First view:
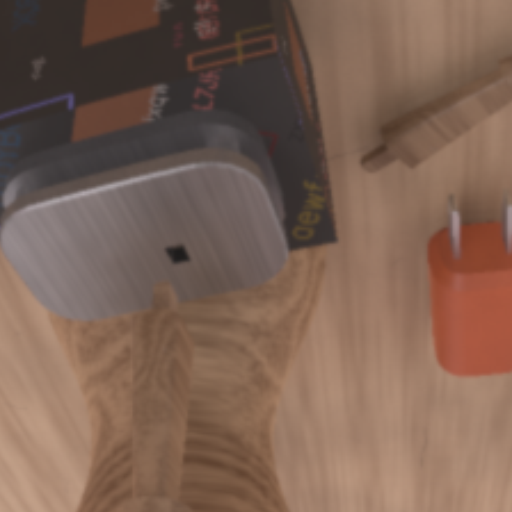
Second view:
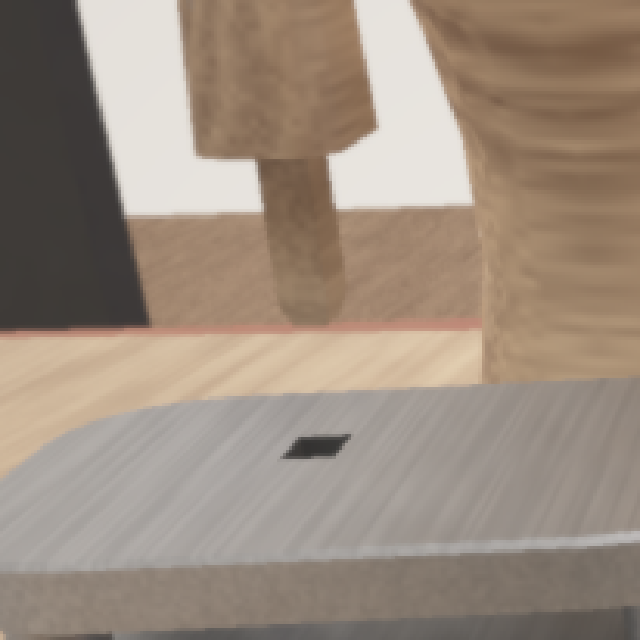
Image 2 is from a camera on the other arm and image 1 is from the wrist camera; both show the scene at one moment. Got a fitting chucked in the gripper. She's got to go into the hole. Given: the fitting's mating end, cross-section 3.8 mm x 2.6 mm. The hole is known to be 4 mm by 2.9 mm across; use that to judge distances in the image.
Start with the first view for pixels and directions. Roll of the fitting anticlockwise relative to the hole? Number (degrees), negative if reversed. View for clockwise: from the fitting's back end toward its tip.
-1
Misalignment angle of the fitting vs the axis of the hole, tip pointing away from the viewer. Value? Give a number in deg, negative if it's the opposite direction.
-1
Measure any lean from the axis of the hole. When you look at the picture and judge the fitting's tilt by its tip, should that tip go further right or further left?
The tip should go further left.
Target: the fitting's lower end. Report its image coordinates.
[165, 286]
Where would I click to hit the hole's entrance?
[177, 254]
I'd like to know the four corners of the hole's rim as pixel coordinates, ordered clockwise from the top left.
[164, 248], [182, 244], [190, 260], [173, 264]
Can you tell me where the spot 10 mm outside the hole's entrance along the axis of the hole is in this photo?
[178, 302]
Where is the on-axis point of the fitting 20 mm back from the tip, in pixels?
[160, 394]
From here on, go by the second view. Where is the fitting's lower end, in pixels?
[316, 320]
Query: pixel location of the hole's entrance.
[316, 446]
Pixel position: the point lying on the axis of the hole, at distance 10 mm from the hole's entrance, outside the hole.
[280, 261]
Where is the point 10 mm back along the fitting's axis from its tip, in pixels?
[286, 120]
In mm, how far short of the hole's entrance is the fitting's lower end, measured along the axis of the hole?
7 mm
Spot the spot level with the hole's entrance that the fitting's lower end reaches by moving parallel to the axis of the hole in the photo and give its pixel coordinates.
[341, 450]
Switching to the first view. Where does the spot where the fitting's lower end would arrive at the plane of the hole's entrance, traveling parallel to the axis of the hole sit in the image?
[165, 252]
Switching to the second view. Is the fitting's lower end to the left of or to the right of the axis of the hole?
right
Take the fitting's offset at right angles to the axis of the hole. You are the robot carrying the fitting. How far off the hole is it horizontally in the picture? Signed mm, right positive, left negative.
+1 mm
